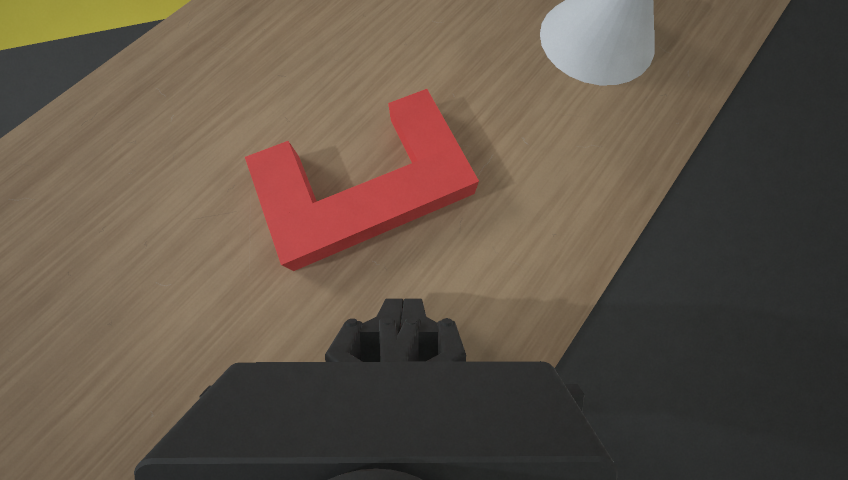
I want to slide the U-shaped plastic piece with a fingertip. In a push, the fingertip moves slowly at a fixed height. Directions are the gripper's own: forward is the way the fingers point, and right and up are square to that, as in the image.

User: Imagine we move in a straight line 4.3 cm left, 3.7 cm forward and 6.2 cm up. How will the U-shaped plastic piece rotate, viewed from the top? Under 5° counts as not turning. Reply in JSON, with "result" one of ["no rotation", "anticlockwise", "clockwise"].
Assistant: {"result": "clockwise"}

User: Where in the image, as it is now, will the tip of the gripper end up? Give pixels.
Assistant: (333, 193)

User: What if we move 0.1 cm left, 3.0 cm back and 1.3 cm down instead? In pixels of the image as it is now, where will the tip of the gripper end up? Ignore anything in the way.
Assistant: (397, 377)

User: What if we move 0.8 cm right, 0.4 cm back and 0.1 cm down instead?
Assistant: (419, 325)
